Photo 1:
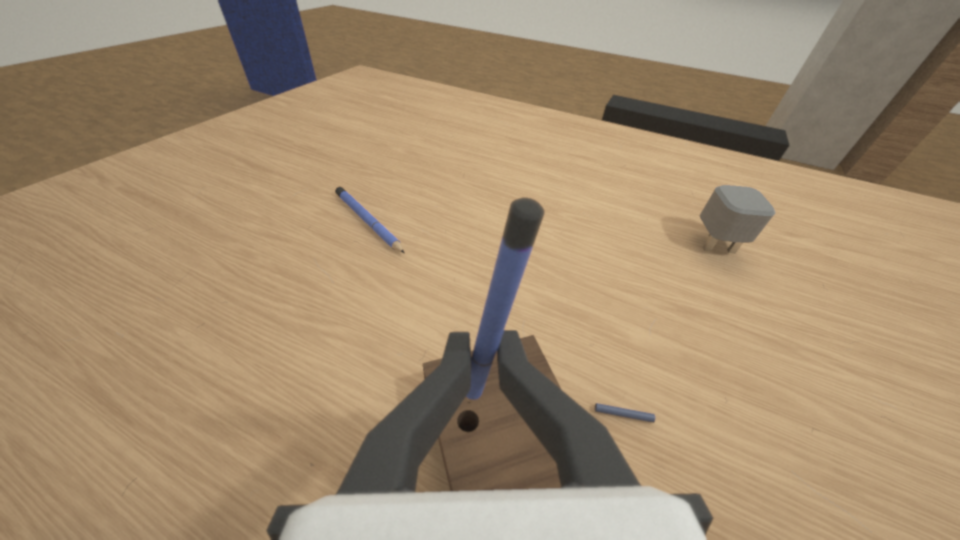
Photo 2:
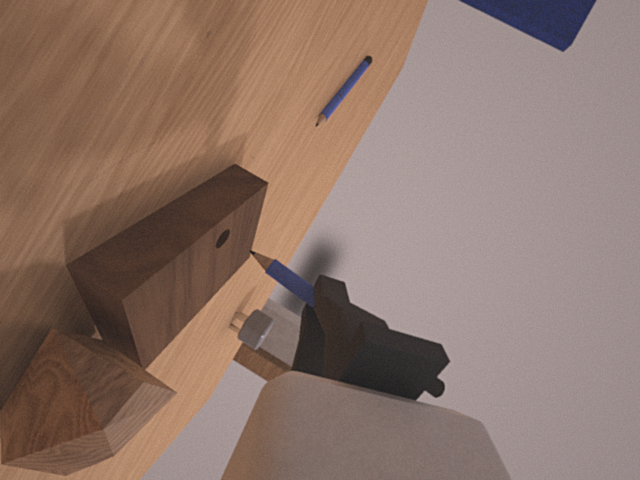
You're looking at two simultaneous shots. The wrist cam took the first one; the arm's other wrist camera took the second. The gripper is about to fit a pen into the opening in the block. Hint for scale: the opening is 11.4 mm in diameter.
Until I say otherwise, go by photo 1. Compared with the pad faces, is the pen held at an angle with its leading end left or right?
Left

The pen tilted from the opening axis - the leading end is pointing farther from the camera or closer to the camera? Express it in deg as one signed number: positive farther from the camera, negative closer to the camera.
1

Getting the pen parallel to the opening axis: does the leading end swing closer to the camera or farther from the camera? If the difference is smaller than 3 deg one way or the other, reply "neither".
neither

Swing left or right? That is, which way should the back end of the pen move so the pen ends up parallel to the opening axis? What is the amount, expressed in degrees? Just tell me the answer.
Left, 6 deg

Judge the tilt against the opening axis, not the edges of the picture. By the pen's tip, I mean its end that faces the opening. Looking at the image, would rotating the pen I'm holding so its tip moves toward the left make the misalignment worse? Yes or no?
Yes

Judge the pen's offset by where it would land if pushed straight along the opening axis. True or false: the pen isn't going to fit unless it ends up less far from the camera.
True

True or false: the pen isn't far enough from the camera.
False
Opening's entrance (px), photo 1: x=468, y=420
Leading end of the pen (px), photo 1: x=469, y=402
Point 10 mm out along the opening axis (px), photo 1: x=468, y=412
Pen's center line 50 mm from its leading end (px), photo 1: x=485, y=348
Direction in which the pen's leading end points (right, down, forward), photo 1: [-0.15, 0.68, 0.72]
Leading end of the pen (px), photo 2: x=249, y=250
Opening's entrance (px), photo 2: x=223, y=238
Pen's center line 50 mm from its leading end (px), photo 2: x=328, y=308
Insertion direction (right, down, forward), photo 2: [-0.86, -0.50, 0.06]
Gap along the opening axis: 1.43 cm
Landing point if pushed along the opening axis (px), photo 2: x=226, y=236
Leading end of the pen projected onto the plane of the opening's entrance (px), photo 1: x=468, y=414
